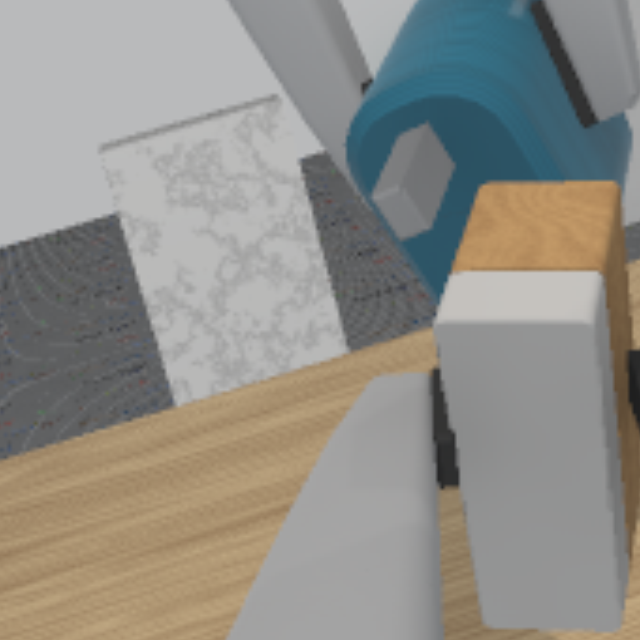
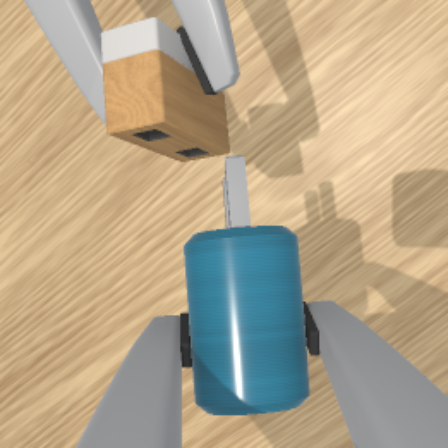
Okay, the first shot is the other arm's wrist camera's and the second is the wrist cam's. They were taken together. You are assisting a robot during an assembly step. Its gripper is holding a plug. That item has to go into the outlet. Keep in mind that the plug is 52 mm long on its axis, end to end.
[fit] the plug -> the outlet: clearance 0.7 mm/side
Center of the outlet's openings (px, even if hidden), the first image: (566, 339)
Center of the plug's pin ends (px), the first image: (450, 292)
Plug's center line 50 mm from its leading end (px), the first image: (519, 90)
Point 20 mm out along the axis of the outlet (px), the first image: (587, 238)
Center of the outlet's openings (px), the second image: (173, 144)
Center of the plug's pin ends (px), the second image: (232, 169)
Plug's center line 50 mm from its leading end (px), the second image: (250, 394)
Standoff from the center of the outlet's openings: 8.3 mm
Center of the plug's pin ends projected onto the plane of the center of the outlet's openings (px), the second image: (228, 133)
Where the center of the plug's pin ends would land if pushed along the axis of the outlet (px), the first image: (436, 335)
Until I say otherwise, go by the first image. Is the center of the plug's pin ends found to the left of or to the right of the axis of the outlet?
Left
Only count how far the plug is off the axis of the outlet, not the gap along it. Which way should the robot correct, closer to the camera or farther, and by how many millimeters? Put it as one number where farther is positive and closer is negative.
-4.1 mm
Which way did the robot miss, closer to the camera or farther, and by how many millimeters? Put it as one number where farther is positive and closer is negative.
+4.1 mm
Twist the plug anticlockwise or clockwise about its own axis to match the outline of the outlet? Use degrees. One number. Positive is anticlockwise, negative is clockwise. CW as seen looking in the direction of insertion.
22.9
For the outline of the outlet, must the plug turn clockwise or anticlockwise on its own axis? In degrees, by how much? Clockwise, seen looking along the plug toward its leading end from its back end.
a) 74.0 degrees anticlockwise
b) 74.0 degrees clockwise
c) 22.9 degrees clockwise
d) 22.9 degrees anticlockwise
d
